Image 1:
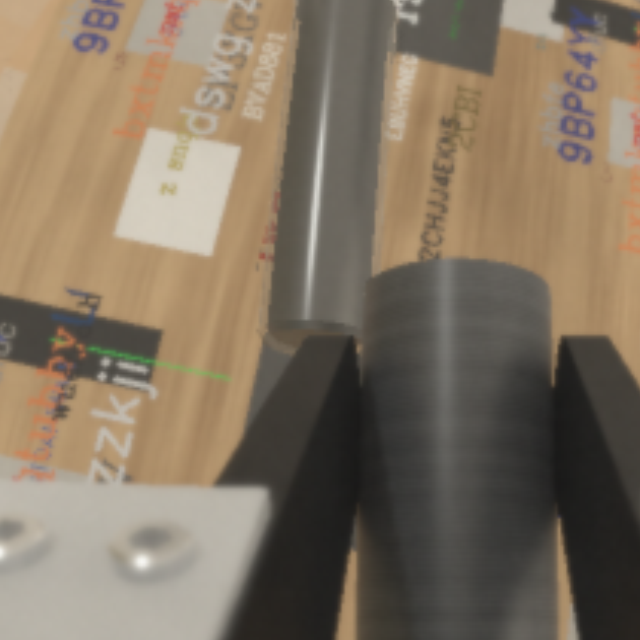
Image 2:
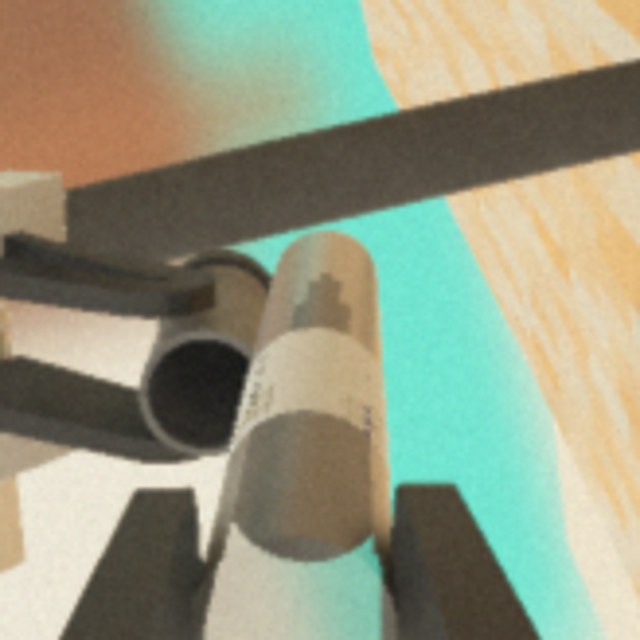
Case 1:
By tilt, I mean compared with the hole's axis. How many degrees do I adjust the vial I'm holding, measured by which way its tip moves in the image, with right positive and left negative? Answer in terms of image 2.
-3°

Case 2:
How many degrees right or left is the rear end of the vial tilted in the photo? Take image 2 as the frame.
3° left.

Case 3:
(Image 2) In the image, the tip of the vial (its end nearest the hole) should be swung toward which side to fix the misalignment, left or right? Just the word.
left

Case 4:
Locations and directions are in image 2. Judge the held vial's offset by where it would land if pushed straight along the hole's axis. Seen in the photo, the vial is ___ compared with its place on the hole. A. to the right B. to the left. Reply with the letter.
A

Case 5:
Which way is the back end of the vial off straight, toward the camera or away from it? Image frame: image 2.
Away from the camera, by 2°.

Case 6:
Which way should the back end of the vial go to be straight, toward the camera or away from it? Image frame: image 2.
Toward the camera, by 2°.

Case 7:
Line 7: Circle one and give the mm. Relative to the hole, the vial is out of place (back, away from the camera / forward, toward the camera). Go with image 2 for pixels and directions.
Forward, toward the camera, 19.4 mm

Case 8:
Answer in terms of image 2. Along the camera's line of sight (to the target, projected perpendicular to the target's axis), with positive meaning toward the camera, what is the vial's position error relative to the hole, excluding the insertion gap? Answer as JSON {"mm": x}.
{"mm": 19.4}

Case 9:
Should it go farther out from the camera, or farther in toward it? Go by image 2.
Farther out from the camera, 19.4 mm.
